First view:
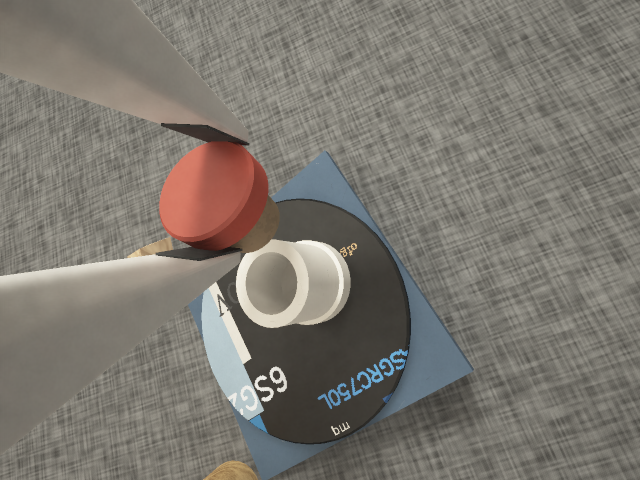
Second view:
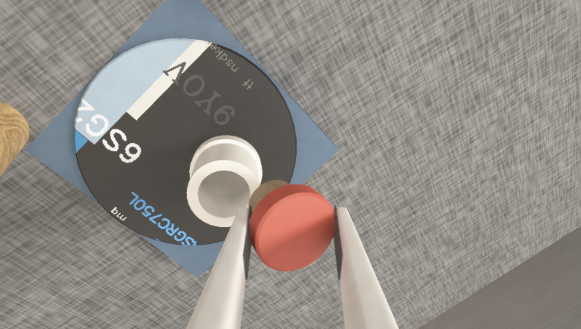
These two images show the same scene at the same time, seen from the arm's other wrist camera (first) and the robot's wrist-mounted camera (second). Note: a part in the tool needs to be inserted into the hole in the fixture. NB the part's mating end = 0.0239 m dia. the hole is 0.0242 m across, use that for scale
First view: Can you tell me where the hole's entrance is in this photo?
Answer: [270, 283]
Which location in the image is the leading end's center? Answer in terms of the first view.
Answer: [251, 223]
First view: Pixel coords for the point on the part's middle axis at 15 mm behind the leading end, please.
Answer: [226, 204]
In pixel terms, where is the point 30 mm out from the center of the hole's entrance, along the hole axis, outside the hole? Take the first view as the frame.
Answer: [215, 284]
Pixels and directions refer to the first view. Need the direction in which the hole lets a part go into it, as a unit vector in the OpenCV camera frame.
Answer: [0.46, 0.09, 0.88]
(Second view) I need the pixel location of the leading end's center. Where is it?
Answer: [272, 203]
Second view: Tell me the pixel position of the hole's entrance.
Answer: [224, 194]
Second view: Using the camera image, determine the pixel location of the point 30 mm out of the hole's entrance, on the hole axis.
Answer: [221, 226]
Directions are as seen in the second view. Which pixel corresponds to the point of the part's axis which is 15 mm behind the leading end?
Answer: [286, 219]
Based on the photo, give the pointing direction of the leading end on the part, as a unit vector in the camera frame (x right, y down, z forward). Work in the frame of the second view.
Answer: [-0.40, -0.35, 0.85]
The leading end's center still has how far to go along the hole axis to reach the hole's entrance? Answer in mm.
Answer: 15.1 mm
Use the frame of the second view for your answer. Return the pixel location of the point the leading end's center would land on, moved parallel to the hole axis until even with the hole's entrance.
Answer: [270, 189]
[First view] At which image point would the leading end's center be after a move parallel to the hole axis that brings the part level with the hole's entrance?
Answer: [275, 228]
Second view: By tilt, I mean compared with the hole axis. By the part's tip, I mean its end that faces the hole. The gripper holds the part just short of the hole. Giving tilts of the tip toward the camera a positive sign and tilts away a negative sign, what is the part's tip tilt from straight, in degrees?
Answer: +2°
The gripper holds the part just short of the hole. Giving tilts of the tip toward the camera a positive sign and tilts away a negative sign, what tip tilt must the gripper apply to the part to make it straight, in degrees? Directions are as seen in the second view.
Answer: -2°
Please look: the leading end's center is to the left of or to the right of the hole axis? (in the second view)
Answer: Right
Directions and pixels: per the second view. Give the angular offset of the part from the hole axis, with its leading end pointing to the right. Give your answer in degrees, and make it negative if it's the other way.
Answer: -16
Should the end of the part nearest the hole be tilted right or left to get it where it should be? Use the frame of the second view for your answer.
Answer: right
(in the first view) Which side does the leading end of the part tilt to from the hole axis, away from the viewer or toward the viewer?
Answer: Away
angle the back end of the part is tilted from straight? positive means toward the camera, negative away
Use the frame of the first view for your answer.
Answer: +3°
